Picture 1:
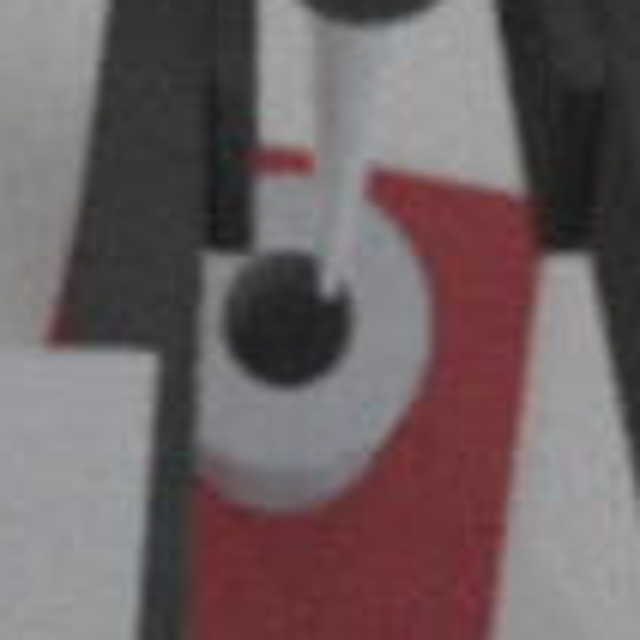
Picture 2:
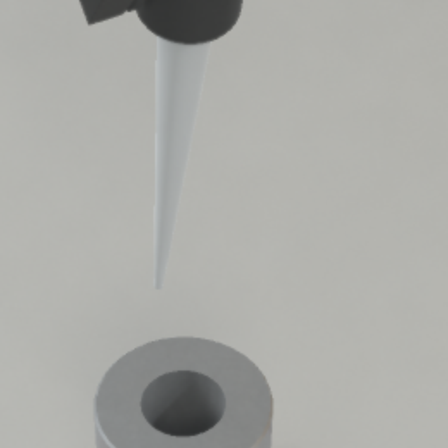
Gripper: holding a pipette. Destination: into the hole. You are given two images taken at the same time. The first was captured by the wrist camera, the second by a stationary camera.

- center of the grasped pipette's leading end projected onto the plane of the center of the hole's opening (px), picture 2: (161, 402)
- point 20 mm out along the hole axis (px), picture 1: (291, 278)
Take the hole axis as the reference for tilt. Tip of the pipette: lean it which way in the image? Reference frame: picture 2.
Right
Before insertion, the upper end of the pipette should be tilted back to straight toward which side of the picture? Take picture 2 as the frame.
Left
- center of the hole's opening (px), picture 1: (287, 318)
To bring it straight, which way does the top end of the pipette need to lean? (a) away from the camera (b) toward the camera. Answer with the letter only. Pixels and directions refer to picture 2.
a
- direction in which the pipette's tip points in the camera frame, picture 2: [-0.04, 0.38, 0.92]
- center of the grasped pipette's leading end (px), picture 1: (328, 289)
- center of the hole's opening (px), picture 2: (183, 403)
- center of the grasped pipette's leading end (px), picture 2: (158, 285)
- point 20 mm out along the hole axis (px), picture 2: (182, 306)
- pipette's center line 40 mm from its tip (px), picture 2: (179, 81)
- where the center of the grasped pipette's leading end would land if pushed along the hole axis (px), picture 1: (318, 335)
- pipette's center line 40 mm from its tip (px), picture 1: (354, 43)
